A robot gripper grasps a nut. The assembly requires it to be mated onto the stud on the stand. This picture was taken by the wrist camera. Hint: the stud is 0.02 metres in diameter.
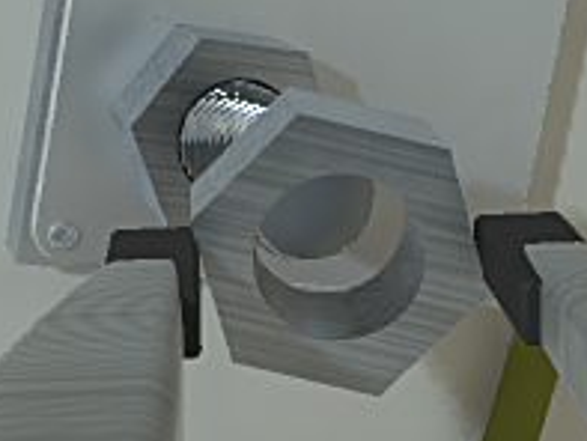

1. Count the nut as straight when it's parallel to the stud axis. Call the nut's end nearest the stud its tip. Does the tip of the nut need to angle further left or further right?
Further left
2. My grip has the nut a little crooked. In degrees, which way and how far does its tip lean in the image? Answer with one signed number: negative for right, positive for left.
-15°
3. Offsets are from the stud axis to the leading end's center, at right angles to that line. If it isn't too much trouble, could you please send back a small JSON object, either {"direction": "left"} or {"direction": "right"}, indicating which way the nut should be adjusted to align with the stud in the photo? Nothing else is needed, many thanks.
{"direction": "right"}
